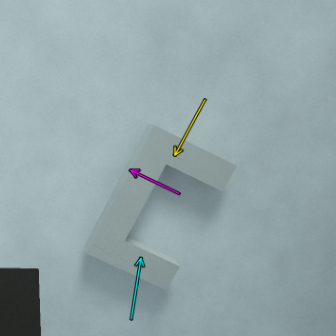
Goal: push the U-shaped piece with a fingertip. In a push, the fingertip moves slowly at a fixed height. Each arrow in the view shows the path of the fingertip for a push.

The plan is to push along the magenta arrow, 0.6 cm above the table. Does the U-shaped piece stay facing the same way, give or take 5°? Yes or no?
No

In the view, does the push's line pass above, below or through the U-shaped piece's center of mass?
Above it

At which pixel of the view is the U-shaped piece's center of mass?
[148, 203]

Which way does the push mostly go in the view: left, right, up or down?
left
